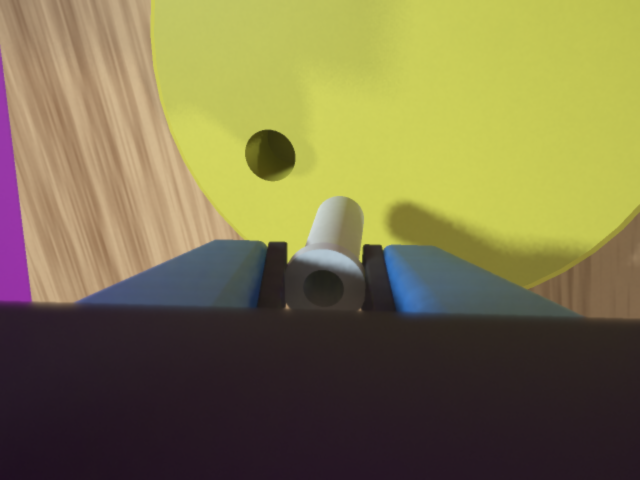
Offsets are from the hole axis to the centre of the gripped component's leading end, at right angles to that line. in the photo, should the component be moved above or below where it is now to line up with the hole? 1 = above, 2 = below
1
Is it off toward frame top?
No
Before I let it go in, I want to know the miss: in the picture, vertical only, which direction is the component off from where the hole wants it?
Down
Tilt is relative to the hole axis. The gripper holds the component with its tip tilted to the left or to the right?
The tip is tilted to the left.
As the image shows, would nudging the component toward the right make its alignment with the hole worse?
Yes
